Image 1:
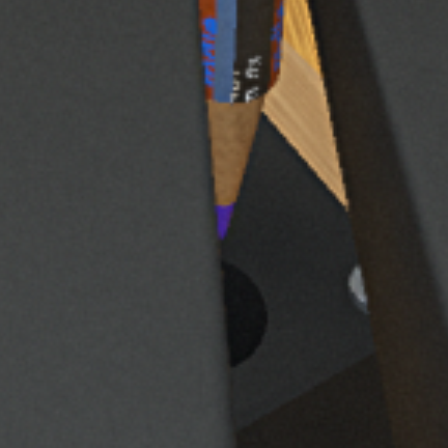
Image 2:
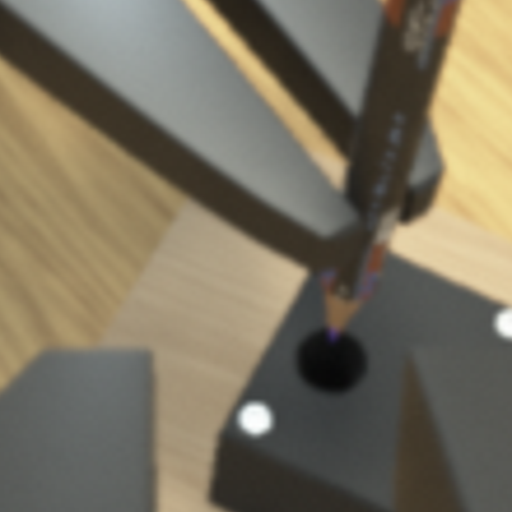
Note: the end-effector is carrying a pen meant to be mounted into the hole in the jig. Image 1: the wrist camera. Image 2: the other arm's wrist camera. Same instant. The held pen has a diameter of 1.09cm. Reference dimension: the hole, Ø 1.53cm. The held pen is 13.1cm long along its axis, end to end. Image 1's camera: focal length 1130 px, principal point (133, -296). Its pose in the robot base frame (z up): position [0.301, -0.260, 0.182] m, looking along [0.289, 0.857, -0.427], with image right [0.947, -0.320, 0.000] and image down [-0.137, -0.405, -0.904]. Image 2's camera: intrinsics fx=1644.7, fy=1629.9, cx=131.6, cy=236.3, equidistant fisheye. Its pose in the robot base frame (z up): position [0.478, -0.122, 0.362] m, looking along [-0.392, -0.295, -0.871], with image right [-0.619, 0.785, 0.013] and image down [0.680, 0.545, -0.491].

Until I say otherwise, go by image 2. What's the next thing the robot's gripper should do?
It's lined up and straight, so guide it straight in.
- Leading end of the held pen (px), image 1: (220, 233)
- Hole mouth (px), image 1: (203, 312)
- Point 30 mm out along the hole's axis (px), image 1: (210, 127)
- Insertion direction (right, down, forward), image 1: [0.00, 0.90, 0.43]
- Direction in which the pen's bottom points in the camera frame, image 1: [0.00, 0.90, 0.43]
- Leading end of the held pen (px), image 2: (332, 336)
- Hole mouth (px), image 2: (331, 360)
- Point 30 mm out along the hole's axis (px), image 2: (350, 294)
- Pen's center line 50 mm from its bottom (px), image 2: (367, 209)
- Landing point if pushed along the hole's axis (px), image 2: (324, 364)
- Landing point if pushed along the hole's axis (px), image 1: (217, 312)
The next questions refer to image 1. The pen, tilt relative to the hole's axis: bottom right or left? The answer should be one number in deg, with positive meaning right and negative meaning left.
0
